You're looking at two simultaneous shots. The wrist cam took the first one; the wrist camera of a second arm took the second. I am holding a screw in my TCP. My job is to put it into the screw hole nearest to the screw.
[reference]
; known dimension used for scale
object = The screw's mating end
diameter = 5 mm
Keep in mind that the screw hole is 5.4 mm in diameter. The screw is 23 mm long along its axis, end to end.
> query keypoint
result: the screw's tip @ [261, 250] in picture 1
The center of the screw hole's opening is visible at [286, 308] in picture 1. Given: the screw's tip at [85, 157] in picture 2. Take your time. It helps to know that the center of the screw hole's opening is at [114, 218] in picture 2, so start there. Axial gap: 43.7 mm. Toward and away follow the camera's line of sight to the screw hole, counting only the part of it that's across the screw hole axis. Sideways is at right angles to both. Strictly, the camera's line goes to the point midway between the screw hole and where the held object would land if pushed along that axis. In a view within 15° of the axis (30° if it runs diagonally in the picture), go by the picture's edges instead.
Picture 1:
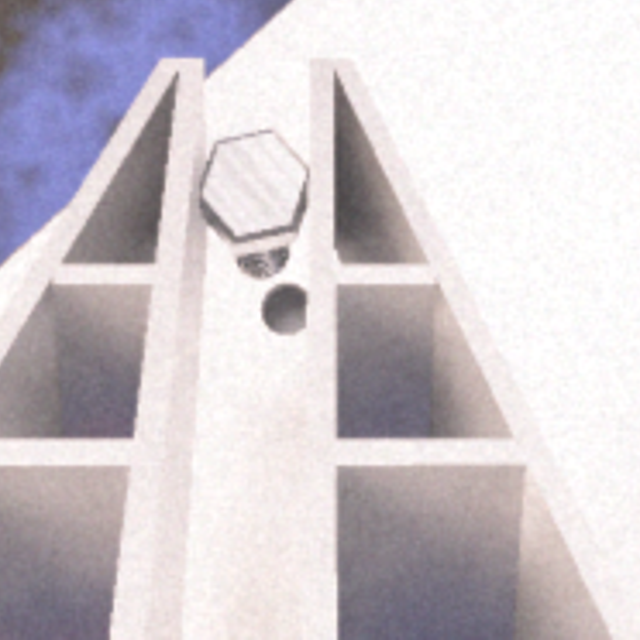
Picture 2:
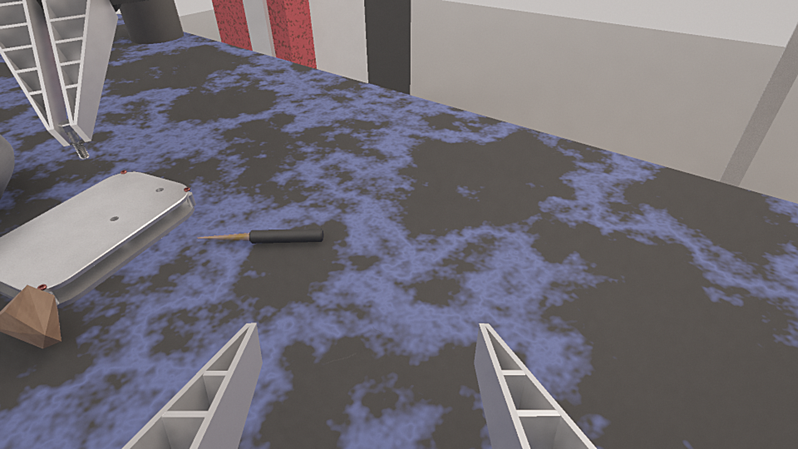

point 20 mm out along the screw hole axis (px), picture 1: [274, 268]
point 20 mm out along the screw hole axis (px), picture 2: [101, 193]
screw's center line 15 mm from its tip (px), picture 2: [72, 134]
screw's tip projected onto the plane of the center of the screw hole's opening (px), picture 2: [113, 216]
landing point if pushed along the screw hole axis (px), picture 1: [291, 342]
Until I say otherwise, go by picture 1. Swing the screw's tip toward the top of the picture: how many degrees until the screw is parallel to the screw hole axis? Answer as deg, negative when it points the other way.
0
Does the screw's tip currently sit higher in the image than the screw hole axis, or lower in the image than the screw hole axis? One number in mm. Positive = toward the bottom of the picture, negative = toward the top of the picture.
3.3
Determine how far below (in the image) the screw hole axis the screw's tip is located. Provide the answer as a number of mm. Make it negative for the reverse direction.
3.3
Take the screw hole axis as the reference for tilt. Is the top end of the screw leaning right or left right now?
Right
